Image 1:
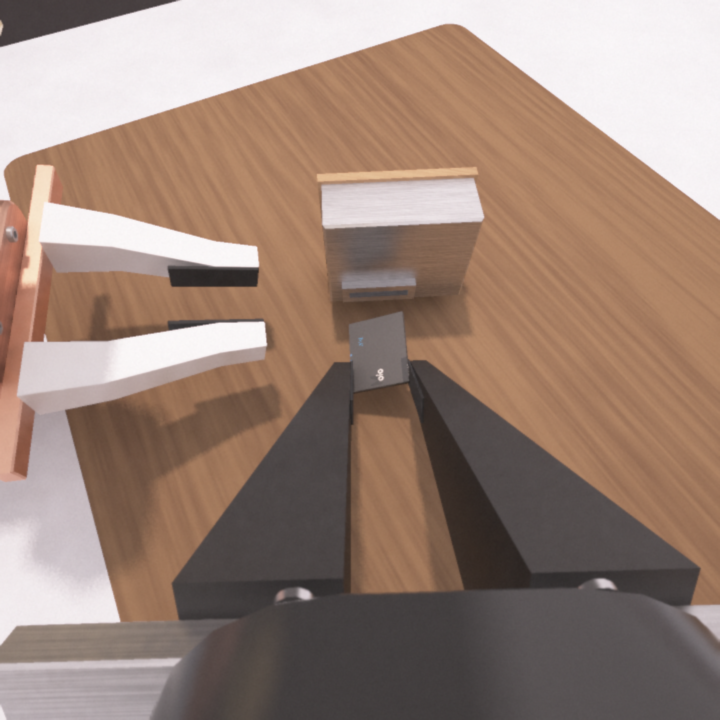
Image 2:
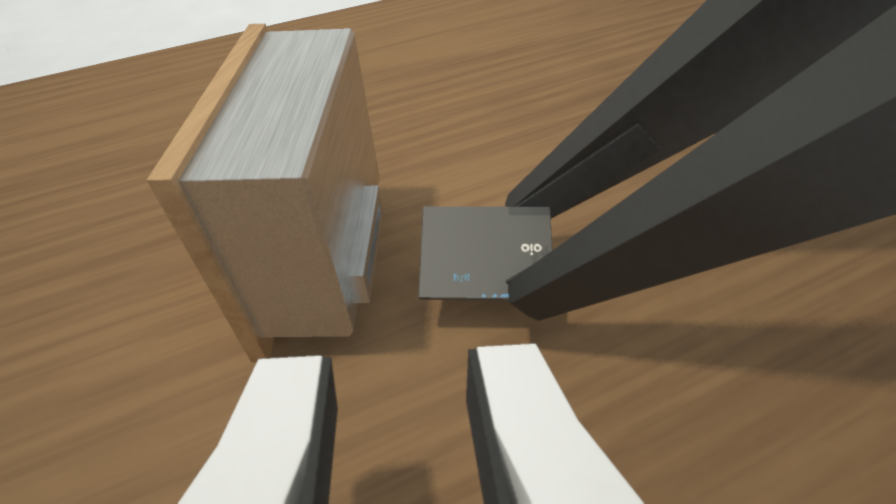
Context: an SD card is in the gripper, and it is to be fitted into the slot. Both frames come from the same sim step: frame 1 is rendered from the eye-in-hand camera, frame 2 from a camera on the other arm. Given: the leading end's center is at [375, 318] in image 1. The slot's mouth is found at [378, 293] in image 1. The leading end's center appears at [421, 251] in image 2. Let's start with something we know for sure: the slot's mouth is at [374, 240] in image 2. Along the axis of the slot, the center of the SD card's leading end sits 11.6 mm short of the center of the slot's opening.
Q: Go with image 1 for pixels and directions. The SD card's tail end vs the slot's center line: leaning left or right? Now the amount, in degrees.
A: left, 1 deg

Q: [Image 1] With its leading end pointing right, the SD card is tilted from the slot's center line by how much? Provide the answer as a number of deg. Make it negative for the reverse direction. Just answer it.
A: 1

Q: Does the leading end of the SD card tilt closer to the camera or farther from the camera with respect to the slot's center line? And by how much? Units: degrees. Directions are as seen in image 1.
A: closer, 1 deg

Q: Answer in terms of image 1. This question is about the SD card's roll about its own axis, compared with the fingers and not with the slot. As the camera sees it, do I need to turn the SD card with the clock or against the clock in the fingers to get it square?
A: with

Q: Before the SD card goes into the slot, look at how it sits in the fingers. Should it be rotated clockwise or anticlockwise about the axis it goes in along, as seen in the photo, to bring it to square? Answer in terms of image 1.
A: It should be rotated clockwise.

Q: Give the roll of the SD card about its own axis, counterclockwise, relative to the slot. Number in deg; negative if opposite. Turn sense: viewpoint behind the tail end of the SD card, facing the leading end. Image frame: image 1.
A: 22

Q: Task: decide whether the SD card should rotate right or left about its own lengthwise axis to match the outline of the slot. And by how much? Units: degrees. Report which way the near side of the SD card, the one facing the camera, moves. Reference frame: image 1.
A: right, 22 deg

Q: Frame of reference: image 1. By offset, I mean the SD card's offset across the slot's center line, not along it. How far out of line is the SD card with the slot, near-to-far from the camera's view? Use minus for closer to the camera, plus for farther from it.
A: +2 mm

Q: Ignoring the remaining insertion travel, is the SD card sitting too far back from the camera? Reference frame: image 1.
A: Yes.

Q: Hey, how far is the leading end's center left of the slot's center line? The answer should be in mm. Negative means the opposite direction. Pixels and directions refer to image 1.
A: 2

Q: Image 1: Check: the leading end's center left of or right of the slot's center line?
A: left

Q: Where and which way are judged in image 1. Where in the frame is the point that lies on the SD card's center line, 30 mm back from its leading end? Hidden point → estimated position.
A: [379, 383]

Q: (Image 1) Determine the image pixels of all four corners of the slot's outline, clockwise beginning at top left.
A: [349, 292], [408, 289], [407, 294], [349, 297]

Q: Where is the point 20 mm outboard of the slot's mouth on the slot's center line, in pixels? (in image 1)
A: [382, 333]

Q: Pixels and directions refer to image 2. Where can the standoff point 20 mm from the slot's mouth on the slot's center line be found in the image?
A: [455, 239]

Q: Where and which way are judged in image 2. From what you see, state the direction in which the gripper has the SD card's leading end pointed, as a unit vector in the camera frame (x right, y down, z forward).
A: [-1.00, -0.01, 0.05]

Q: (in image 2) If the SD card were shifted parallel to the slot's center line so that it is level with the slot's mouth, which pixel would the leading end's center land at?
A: [374, 252]

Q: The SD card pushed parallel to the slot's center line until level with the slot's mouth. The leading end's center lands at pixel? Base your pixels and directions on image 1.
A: [373, 296]

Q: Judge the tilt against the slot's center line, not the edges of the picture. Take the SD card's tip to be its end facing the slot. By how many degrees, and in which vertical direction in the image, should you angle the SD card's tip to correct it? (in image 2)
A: 2° down
